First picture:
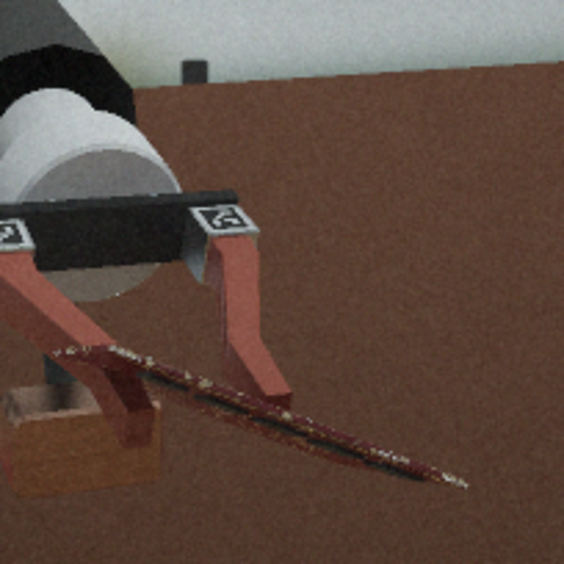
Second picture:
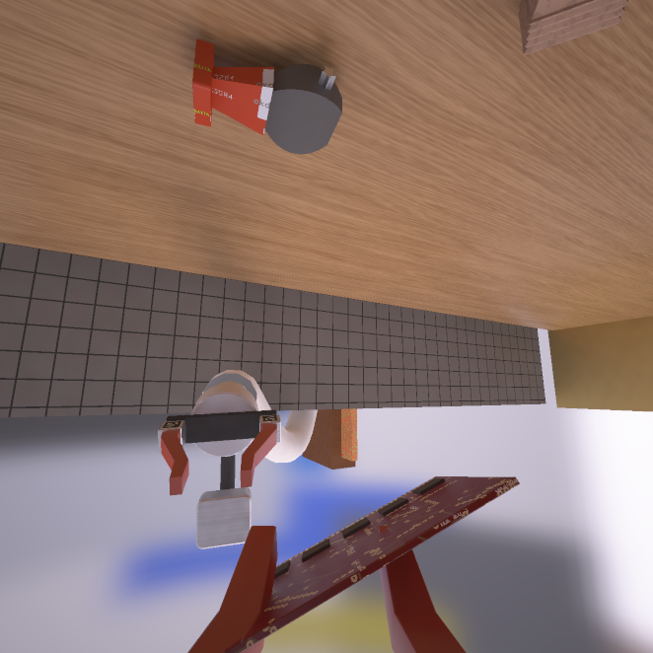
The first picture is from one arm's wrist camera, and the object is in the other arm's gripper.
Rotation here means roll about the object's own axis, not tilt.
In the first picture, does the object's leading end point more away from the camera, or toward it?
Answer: toward

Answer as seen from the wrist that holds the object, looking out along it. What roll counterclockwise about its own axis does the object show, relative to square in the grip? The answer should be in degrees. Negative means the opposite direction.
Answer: 25
